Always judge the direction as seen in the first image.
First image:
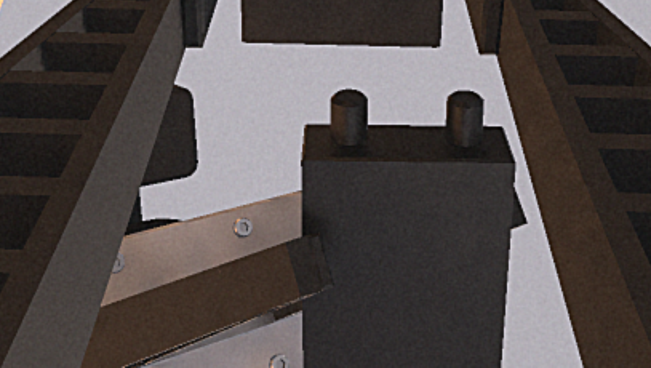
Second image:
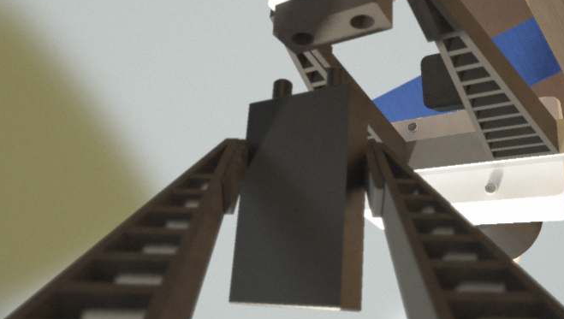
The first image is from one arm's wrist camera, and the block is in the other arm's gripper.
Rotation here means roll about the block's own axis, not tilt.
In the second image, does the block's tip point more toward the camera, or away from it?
Away
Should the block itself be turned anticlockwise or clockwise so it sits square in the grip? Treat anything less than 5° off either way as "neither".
Anticlockwise
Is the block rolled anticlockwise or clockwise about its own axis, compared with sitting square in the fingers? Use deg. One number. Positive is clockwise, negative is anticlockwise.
31
